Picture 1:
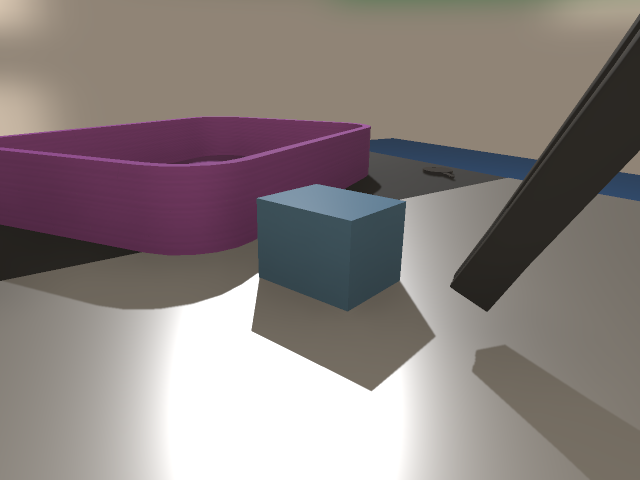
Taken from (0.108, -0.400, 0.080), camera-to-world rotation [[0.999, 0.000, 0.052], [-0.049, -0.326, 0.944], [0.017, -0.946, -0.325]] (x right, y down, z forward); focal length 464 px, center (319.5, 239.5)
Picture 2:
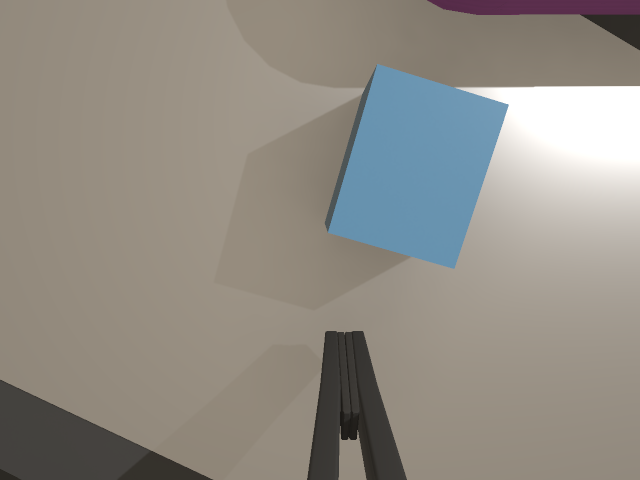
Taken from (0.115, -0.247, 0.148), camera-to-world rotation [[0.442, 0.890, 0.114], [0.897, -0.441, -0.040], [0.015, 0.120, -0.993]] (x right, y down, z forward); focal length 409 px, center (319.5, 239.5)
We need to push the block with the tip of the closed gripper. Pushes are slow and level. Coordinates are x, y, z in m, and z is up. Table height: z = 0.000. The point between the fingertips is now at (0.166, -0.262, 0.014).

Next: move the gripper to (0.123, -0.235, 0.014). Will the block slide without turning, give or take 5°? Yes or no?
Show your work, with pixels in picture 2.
The push goes from (343, 345) to (359, 196).
In picture 2, it goes mostly up.
The center of mass is at (403, 172).
The push's line passes left of the center of mass.
Pushing up, left of the center of mass, turns it clockwise.
Answer: No

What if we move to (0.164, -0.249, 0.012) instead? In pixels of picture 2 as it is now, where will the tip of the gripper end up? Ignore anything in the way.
(371, 322)
